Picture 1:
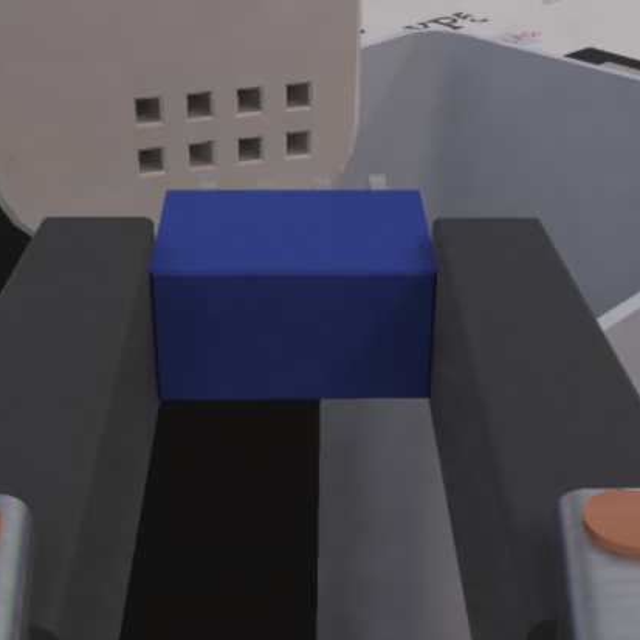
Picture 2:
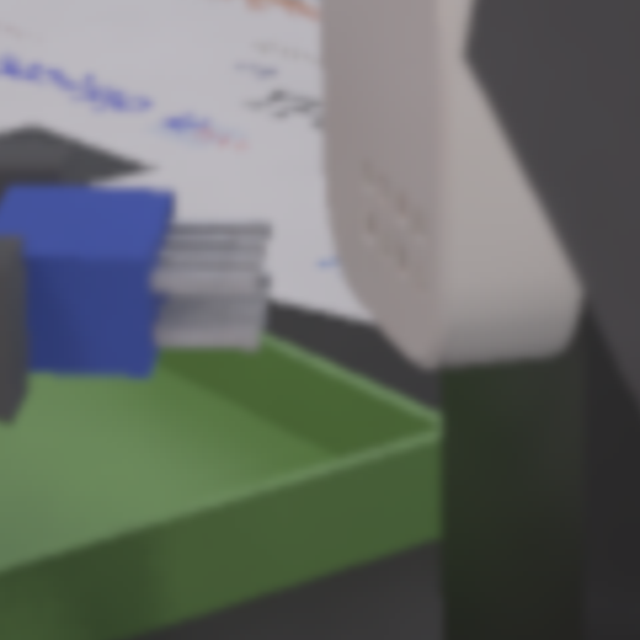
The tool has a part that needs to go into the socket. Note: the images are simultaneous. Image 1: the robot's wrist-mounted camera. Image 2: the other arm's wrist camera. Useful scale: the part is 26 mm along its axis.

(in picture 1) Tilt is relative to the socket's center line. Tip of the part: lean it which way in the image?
Left
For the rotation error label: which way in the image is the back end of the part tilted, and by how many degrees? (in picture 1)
Left, 19°
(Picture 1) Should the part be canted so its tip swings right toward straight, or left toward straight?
Left
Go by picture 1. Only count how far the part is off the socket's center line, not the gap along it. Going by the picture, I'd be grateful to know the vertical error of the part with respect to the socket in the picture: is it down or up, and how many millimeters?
Down, 4 mm
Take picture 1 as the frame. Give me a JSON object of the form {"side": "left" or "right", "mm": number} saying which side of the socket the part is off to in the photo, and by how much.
{"side": "right", "mm": 3}
